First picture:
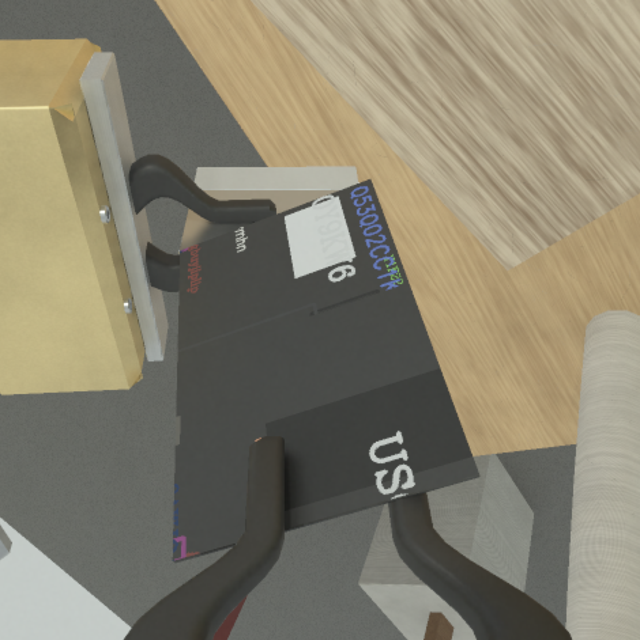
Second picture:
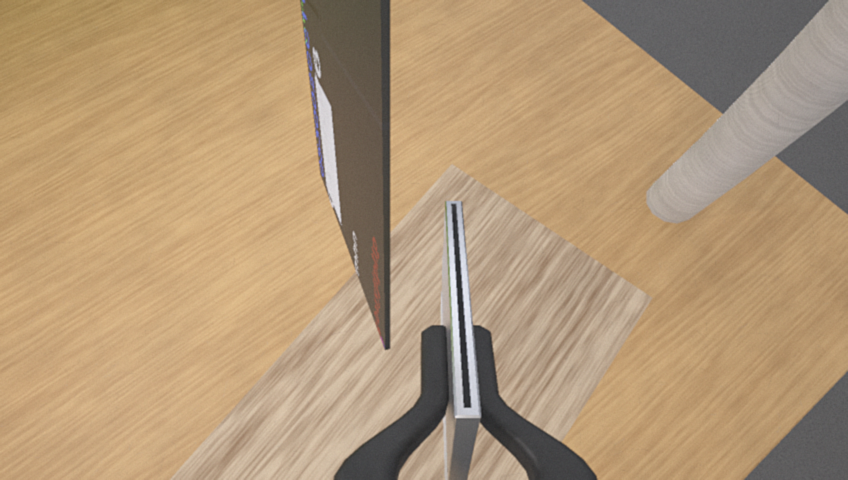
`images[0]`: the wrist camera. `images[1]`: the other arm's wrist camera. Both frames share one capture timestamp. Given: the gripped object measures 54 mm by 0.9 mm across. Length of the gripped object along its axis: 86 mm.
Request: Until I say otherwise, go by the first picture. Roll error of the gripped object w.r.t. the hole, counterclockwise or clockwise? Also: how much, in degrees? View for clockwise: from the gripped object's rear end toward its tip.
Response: counterclockwise, 20°
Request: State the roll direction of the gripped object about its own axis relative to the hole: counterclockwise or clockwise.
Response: counterclockwise
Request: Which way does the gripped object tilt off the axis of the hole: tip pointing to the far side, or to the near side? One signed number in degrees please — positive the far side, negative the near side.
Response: -3
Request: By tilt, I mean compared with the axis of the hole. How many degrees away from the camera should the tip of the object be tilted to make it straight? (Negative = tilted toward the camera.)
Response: 3°
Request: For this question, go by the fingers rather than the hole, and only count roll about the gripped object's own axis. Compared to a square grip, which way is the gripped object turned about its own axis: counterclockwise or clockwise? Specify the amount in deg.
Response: counterclockwise, 20°
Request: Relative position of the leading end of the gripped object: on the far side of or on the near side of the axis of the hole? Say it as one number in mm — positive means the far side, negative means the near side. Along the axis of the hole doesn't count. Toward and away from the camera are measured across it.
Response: -22.6
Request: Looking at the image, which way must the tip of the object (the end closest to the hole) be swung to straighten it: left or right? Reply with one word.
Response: right
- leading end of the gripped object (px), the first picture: [273, 216]
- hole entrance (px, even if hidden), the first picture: [274, 256]
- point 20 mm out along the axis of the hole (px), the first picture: [273, 299]
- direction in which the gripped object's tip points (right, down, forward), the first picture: [-0.12, -0.72, 0.69]
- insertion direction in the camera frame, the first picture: [-0.02, -0.69, 0.73]
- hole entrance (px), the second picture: [459, 285]
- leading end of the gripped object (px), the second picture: [347, 243]
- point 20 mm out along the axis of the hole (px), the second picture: [465, 217]
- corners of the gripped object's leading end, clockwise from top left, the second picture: [321, 177], [325, 177], [387, 342], [382, 344]
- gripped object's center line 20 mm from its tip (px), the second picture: [340, 152]
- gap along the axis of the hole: 12.8 mm
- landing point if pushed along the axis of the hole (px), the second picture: [355, 284]
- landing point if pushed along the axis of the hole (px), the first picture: [274, 191]
